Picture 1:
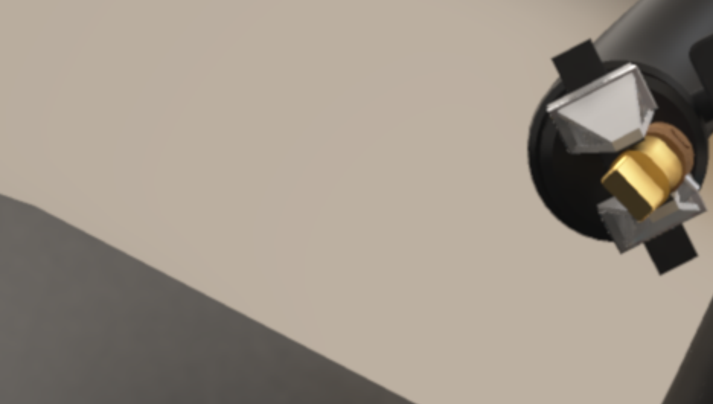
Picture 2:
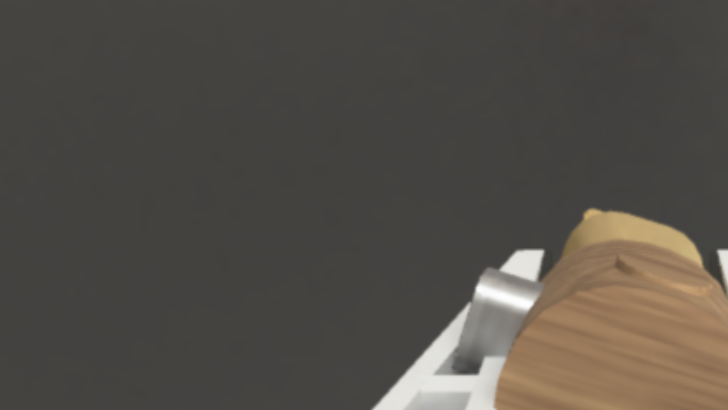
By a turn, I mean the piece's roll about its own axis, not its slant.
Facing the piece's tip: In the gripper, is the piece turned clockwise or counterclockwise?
counterclockwise
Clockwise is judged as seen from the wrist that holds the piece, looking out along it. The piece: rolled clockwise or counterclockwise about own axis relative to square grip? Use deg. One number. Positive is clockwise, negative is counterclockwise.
17
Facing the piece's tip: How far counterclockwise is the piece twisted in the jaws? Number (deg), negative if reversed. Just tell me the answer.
17
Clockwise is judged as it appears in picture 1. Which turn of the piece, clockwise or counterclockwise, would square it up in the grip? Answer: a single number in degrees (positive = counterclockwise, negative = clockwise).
-17
